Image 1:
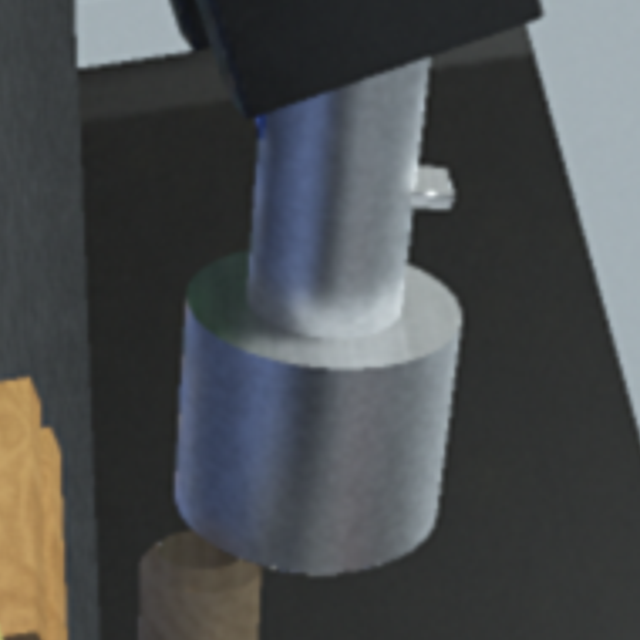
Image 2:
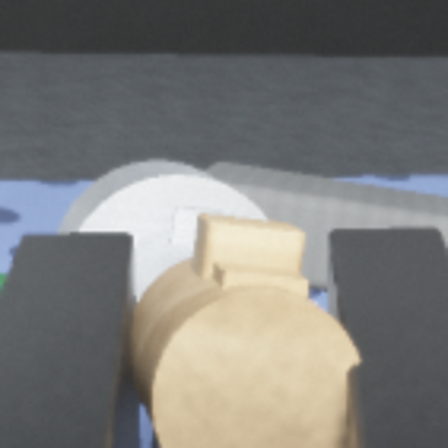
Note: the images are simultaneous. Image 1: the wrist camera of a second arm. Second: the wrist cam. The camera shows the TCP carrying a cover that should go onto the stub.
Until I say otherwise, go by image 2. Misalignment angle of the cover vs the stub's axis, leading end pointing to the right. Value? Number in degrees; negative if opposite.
-8
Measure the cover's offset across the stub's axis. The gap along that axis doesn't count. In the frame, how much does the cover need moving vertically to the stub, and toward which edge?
8 mm, toward the bottom edge
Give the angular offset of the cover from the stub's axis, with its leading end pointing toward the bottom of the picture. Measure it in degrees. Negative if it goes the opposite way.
0
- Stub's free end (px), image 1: [201, 549]
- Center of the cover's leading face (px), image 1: [305, 499]
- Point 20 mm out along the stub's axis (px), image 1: [211, 287]
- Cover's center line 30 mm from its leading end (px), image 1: [340, 129]
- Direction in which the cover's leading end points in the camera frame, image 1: [-0.07, 0.91, 0.41]
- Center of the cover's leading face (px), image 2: [155, 265]
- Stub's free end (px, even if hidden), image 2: [205, 352]
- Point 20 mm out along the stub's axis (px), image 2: [202, 398]
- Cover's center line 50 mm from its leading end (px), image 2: [237, 369]
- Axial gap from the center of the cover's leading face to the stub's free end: 2 mm
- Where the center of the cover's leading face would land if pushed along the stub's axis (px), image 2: [156, 263]
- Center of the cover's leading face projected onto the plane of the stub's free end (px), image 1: [304, 518]
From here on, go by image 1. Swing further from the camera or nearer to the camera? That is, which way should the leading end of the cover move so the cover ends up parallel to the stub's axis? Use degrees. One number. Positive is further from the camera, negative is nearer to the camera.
-8
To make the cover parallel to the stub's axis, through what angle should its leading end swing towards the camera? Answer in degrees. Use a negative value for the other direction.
8
